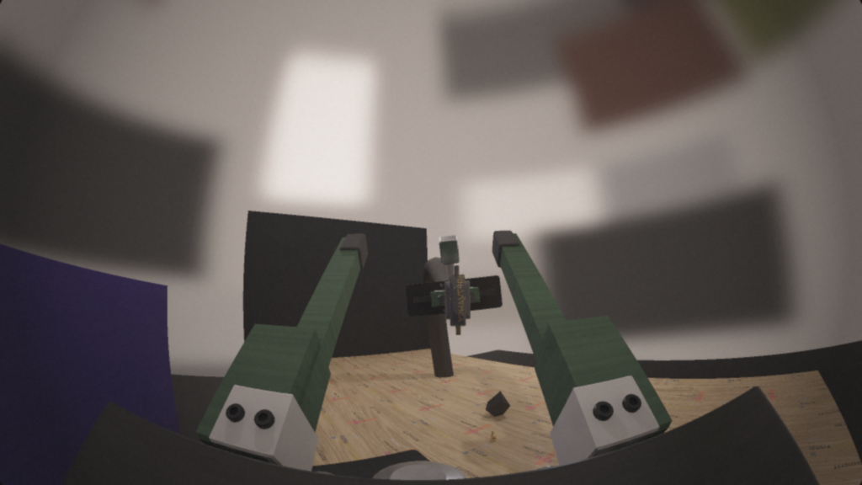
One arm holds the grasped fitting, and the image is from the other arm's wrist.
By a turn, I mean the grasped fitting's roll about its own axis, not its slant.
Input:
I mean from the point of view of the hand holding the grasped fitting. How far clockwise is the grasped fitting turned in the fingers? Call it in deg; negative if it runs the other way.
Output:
-4
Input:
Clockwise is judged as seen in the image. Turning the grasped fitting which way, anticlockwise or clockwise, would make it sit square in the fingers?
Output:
anticlockwise
